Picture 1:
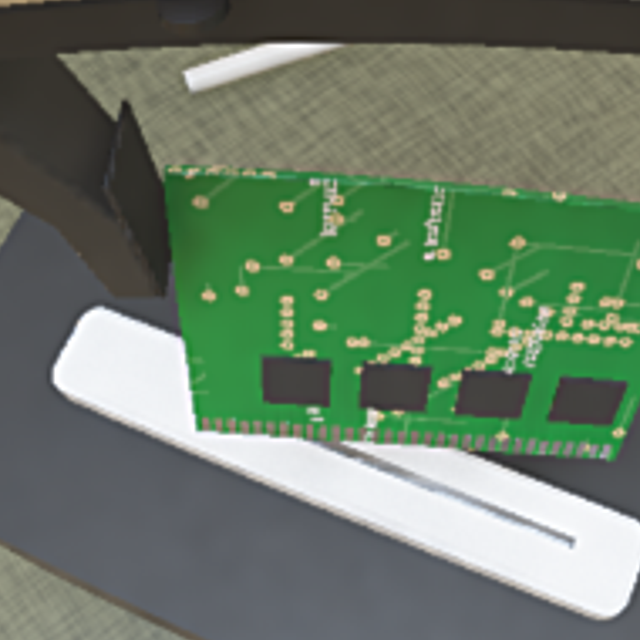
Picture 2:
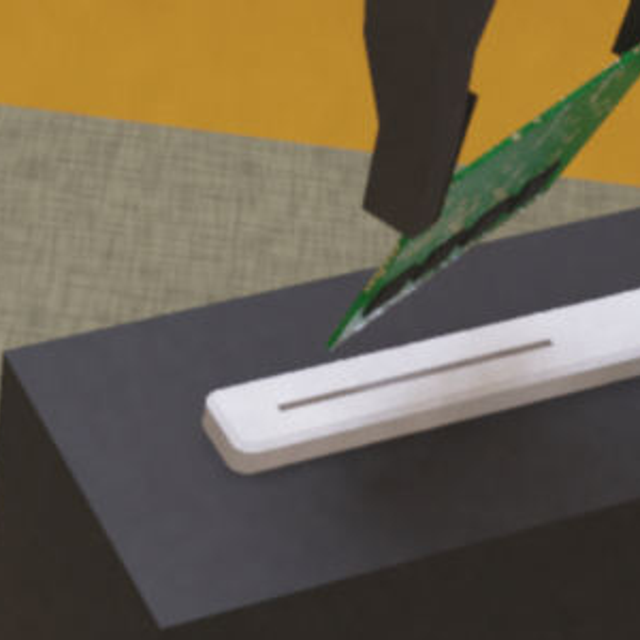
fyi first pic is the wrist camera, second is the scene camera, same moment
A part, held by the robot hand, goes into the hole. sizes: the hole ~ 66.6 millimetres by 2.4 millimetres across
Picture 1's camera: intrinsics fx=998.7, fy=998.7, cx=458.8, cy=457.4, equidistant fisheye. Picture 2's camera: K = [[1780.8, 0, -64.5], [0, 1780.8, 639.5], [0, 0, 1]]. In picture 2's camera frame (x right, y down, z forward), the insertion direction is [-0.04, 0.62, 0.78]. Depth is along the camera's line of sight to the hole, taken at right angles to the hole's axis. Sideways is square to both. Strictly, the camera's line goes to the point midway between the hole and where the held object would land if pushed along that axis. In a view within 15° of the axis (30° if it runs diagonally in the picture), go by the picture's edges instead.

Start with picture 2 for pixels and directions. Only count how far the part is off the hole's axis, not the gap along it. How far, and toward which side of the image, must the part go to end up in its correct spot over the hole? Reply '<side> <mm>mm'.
right 3.0mm

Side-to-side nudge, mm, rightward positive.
3.0 mm

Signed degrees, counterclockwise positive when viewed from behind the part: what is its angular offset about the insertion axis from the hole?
+21.4

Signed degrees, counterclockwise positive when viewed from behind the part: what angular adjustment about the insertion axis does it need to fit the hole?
-21.4

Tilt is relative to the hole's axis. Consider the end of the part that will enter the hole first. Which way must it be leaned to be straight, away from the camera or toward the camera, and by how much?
Toward the camera, 12.7°

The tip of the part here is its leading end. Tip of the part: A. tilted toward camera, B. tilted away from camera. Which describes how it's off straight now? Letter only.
B

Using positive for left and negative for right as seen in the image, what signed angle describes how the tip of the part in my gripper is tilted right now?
13.1°

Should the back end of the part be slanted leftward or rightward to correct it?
It should be slanted leftward.

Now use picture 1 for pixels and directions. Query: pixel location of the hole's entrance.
(405, 475)

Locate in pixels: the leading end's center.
(407, 442)

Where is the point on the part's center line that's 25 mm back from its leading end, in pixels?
(423, 335)

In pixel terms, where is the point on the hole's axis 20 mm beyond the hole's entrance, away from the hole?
(402, 440)

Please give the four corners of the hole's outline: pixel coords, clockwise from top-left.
(248, 404), (575, 536), (570, 548), (242, 415)

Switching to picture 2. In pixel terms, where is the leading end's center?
(438, 266)

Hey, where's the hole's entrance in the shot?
(417, 374)

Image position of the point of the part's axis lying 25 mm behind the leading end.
(495, 192)

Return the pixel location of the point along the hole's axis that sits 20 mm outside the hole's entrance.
(442, 301)

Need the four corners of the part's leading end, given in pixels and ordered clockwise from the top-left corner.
(328, 341), (536, 191), (541, 196), (334, 347)

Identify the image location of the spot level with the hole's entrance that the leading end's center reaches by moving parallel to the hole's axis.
(404, 369)

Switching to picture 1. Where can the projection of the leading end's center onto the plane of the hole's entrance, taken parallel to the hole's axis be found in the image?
(410, 490)
